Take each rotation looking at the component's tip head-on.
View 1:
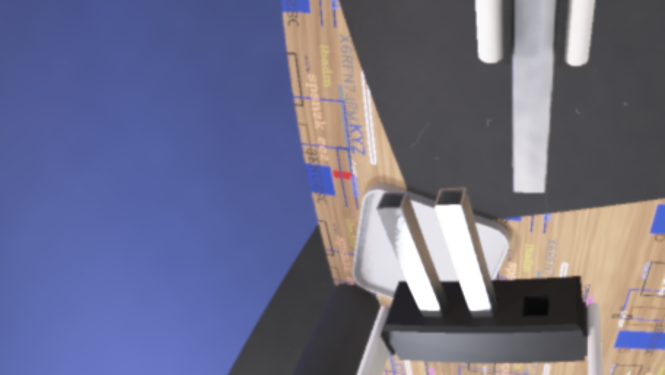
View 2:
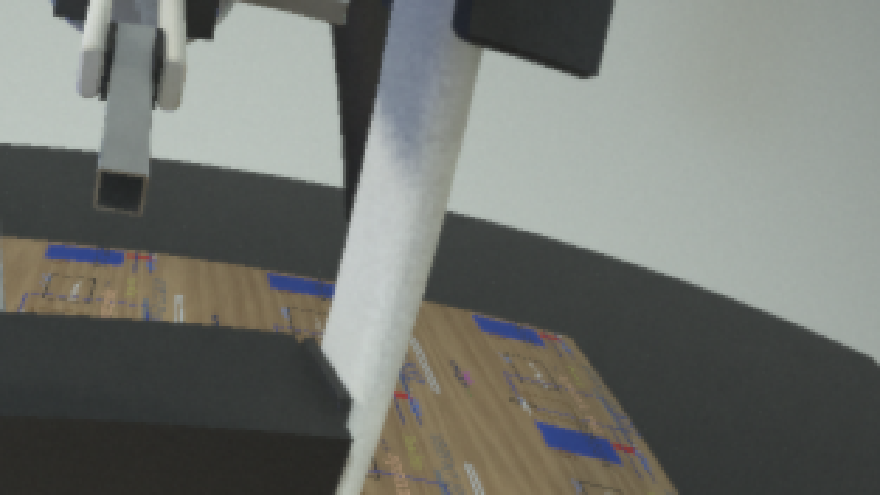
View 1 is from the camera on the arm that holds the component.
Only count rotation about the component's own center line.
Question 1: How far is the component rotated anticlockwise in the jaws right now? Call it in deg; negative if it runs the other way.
0
